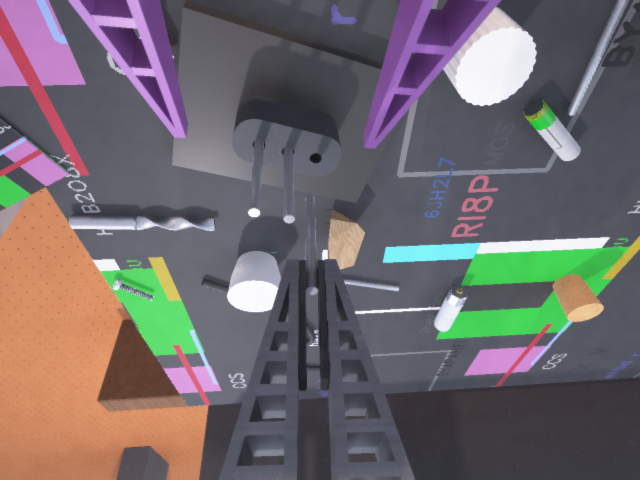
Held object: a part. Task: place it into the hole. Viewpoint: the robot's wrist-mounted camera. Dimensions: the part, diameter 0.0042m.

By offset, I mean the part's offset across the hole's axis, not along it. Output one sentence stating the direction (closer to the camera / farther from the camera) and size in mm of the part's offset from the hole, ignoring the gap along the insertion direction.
The part is 11.0 mm farther from the camera.
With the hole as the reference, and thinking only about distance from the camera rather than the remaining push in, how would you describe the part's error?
Further from the camera than the target
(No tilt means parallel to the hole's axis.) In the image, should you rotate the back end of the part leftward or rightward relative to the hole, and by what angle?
Rightward, 2°
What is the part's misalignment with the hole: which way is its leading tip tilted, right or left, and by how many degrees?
Right, 2 degrees
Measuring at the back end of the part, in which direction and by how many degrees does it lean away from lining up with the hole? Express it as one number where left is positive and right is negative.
+2°
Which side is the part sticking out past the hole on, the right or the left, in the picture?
left
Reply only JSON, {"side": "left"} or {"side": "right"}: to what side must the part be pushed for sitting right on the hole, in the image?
{"side": "right"}
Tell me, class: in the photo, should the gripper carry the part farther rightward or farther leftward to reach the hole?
It should carry it farther rightward.
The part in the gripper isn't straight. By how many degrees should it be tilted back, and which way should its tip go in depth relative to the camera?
6°, tip toward the camera
